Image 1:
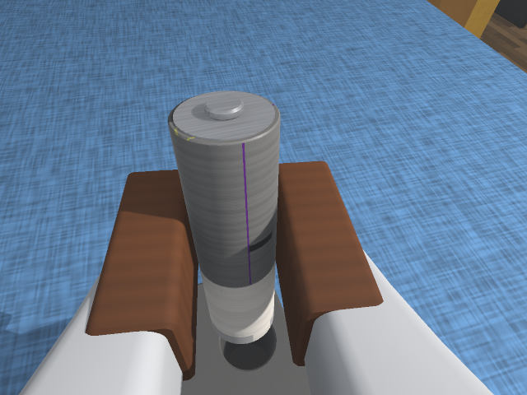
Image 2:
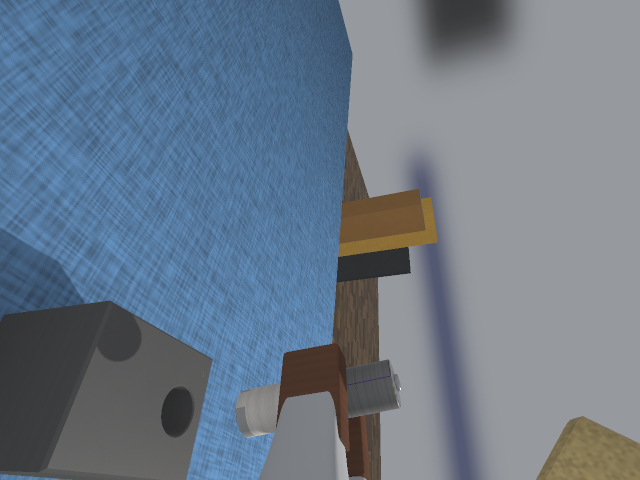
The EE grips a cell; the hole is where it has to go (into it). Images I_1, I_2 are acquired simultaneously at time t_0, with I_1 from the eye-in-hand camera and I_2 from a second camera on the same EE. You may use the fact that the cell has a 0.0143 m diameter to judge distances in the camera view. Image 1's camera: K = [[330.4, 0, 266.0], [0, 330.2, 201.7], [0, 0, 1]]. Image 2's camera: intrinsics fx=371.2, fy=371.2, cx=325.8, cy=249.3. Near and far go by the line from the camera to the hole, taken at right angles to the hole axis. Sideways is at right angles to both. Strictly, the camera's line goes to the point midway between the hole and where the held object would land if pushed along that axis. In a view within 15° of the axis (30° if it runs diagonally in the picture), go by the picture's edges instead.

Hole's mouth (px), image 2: (178, 410)
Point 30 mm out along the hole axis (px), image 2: (254, 408)
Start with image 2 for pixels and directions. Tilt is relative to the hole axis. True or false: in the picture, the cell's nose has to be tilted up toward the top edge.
True
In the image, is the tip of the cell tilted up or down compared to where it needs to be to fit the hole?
down
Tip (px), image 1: (242, 313)
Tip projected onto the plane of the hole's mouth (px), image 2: (174, 415)
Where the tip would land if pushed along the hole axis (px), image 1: (244, 347)
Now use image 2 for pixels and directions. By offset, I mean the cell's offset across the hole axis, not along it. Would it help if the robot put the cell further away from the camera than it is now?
Yes
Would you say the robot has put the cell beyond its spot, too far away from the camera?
No
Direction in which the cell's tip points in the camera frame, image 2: [-0.95, 0.26, 0.17]
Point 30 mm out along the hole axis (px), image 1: (246, 301)
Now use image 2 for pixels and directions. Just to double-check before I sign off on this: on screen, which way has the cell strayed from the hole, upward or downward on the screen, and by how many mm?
Downward, 1 mm
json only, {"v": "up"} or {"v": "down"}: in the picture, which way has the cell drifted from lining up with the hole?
{"v": "down"}
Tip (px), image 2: (245, 413)
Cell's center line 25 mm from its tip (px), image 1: (236, 241)
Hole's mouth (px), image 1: (247, 339)
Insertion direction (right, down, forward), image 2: [-0.95, 0.14, 0.29]
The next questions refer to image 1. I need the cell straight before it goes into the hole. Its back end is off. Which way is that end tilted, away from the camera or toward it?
Away from the camera.
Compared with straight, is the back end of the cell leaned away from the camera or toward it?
Away from the camera
